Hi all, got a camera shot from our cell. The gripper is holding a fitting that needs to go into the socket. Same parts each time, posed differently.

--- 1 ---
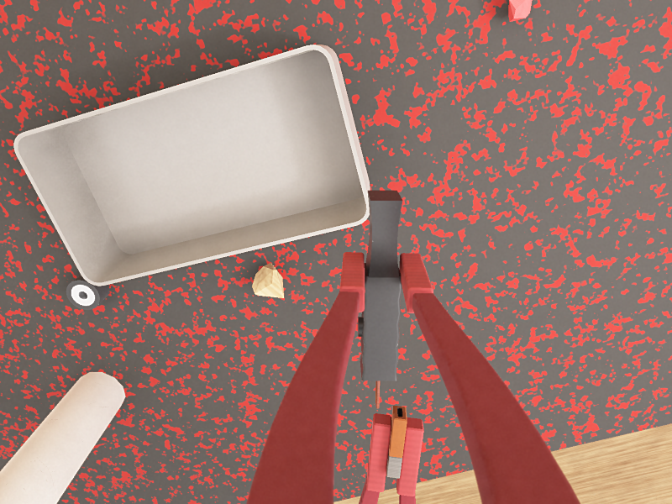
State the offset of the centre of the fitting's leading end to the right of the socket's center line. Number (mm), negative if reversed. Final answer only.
-8.4

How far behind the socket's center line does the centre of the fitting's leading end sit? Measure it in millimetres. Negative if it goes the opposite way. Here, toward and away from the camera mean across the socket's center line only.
-2.0
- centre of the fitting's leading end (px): [377, 404]
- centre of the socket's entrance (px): [400, 412]
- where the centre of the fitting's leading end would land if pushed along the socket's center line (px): [376, 411]
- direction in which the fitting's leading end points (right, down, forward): [0.00, 0.94, 0.34]

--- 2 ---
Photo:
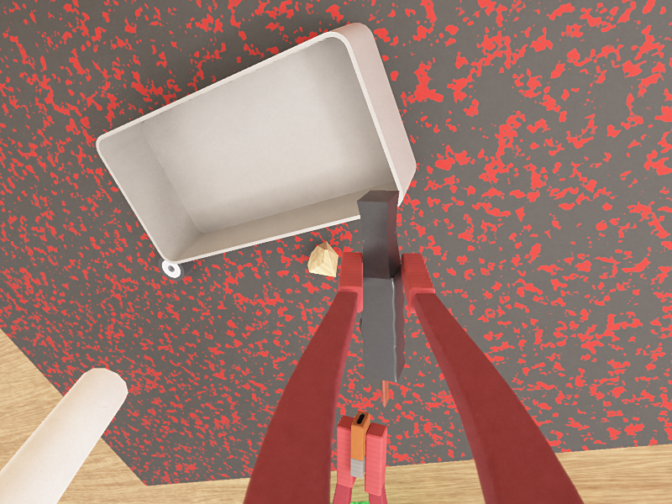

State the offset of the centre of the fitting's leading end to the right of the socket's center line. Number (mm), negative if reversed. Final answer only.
8.9

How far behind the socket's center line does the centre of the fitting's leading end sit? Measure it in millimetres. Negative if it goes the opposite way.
-2.4

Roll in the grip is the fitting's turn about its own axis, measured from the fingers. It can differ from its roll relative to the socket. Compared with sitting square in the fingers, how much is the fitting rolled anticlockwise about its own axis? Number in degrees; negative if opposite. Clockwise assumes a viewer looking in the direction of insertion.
-18
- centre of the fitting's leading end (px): [385, 402]
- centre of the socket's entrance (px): [360, 418]
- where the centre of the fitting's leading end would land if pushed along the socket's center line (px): [384, 424]
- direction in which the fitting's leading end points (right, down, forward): [0.07, 0.93, 0.35]

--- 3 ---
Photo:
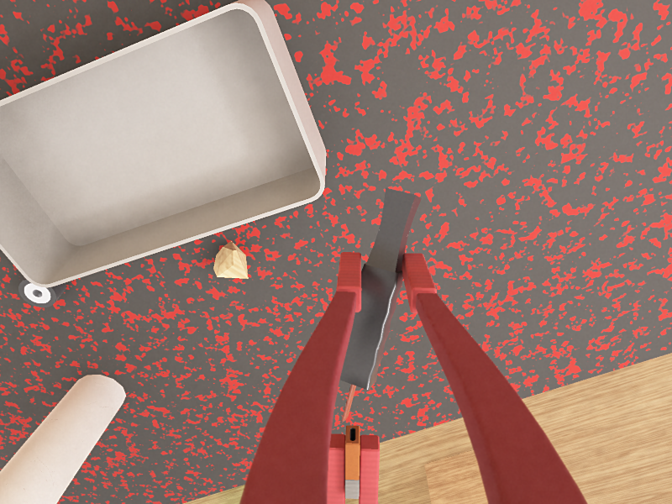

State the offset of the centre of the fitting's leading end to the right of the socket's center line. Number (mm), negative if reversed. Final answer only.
-2.7

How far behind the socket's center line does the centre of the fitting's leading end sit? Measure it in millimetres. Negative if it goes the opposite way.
0.3

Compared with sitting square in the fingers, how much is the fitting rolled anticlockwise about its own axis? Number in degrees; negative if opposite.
-15
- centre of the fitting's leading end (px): [344, 418]
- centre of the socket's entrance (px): [352, 434]
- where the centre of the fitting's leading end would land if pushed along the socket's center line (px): [344, 433]
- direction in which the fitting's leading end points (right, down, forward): [-0.24, 0.96, 0.10]

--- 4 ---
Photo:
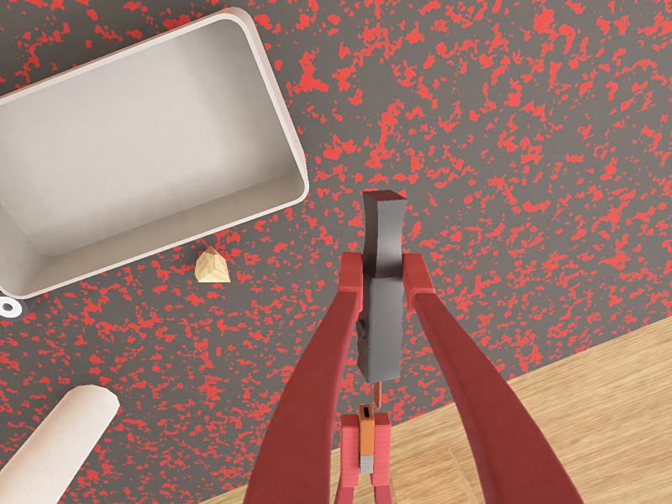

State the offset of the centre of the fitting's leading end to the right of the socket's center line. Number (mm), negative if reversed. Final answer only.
3.7

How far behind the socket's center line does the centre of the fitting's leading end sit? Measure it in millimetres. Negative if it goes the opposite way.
0.6

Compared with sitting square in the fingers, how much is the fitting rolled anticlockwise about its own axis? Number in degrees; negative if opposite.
18
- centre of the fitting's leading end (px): [377, 404]
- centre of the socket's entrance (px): [366, 412]
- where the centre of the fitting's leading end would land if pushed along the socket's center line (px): [376, 411]
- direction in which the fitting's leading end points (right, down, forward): [0.00, 0.94, 0.34]

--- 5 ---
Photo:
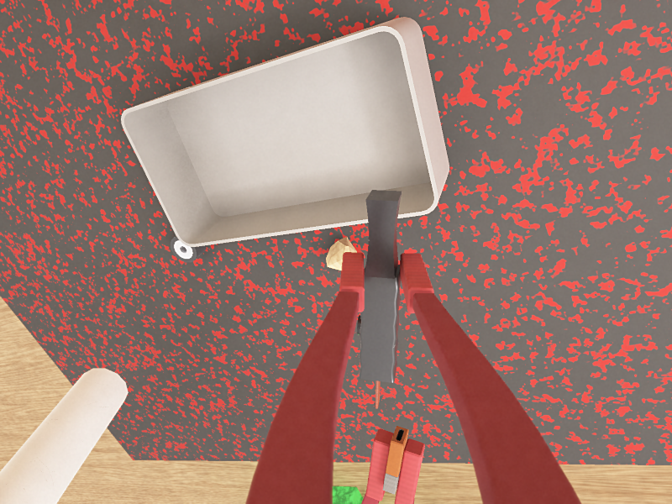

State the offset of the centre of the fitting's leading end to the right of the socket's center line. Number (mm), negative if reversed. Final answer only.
-9.7

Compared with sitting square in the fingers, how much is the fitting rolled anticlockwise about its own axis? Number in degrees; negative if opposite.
-9
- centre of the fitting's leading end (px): [377, 404]
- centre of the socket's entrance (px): [400, 434]
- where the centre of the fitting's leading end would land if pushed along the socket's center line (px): [373, 430]
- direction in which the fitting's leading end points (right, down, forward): [0.00, 0.94, 0.34]

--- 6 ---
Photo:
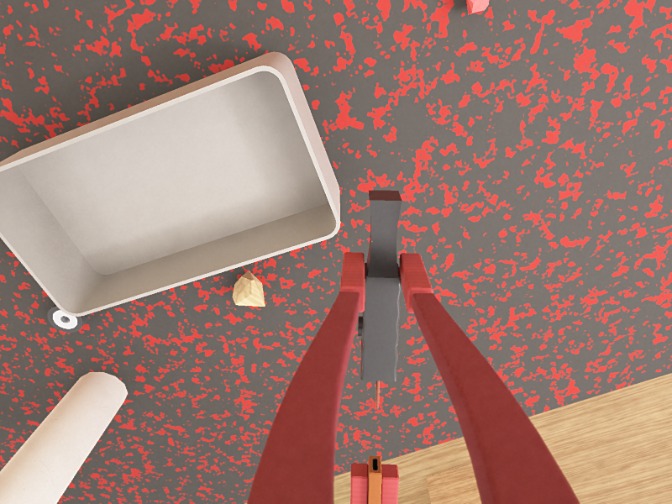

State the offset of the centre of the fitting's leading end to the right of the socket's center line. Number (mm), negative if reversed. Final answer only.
0.0

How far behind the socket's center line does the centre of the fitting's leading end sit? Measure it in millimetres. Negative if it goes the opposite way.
0.0

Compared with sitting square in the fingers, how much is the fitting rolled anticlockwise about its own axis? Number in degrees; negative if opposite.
0
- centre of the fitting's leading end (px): [377, 404]
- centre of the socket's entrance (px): [375, 464]
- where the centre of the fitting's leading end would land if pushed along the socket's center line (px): [375, 464]
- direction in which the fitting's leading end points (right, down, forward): [0.00, 0.94, 0.34]

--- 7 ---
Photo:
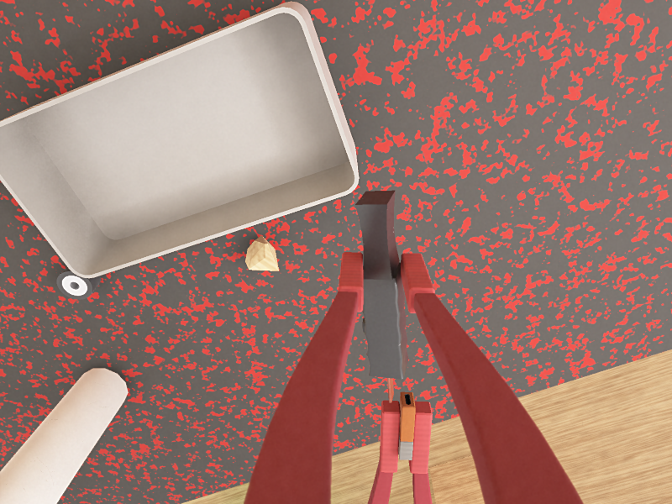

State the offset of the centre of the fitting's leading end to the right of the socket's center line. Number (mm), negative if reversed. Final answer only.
-5.8

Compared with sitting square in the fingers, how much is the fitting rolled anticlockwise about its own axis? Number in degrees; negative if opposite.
-14
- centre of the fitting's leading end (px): [391, 398]
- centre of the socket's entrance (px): [407, 399]
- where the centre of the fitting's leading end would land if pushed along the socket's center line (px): [391, 399]
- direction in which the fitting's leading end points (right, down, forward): [0.11, 0.92, 0.39]

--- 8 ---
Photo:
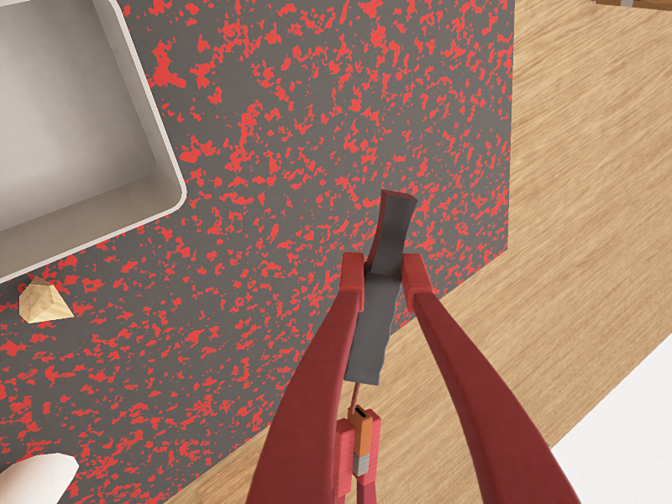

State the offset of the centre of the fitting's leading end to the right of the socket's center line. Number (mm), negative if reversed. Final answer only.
-2.9

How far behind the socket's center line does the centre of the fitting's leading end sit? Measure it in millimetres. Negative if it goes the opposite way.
-3.1

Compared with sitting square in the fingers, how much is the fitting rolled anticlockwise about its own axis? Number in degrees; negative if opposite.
4
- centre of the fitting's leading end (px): [351, 409]
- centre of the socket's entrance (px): [360, 412]
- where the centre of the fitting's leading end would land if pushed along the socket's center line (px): [351, 416]
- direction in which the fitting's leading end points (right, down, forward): [-0.18, 0.95, 0.24]
